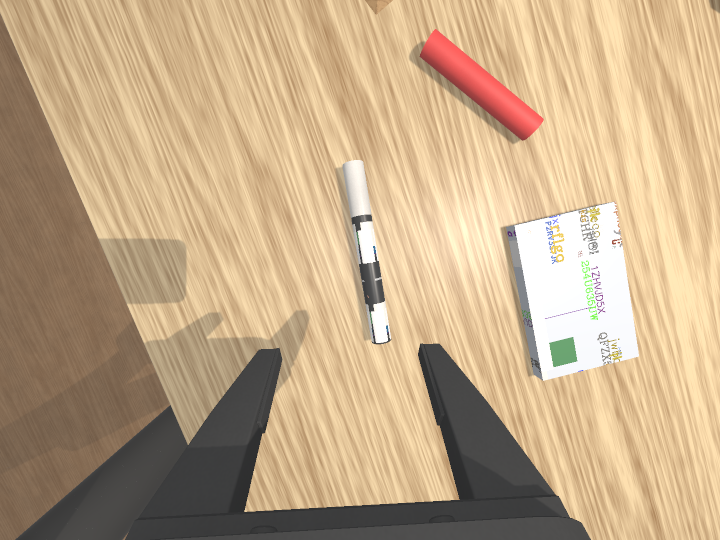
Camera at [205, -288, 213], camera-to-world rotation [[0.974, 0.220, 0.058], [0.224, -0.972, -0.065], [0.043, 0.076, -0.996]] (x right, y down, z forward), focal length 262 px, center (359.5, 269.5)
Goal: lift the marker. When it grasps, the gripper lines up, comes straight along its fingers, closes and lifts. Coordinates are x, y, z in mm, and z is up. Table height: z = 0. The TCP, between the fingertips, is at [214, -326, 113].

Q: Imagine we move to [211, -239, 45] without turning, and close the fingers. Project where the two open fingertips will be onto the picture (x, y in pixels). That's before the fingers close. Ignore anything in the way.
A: [333, 176] and [418, 176]

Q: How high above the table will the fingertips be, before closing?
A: 45 mm

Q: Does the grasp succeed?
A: No
